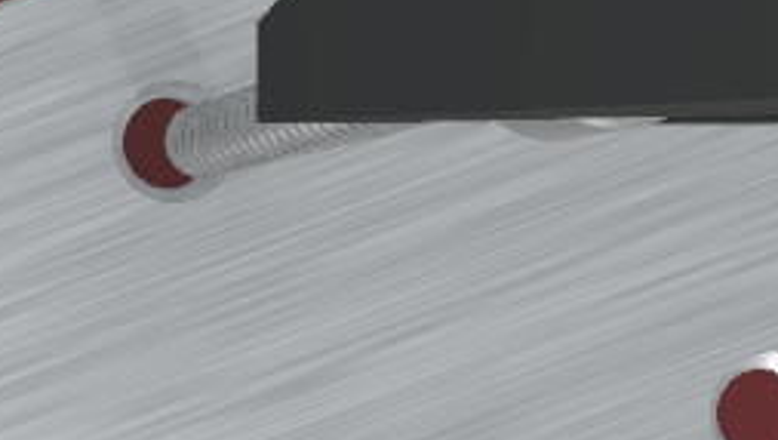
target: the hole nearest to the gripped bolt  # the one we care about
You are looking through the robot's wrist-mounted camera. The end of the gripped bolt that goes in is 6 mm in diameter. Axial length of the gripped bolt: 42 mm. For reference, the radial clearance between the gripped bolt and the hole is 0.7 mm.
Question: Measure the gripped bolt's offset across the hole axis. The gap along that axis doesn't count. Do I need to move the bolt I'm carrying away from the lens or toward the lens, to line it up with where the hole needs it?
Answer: I need to move it toward the lens.

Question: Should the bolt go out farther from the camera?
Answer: No

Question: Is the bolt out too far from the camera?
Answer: Yes
